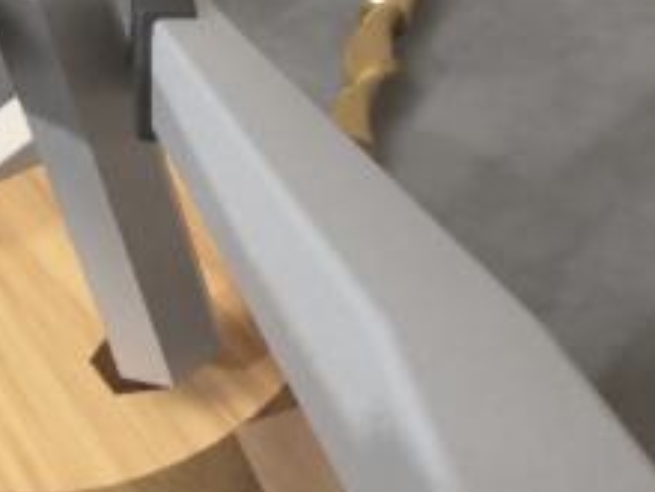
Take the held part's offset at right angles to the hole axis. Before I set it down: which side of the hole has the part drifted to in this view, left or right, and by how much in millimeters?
Right, 3.8 millimeters
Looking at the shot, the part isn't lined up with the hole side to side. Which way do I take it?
Left
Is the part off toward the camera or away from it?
toward
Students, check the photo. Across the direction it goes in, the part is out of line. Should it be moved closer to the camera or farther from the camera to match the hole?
Farther
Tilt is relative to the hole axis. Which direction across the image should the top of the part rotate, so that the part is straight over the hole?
Right
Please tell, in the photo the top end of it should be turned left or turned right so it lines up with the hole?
right
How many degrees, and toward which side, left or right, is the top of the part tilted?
4 degrees, left
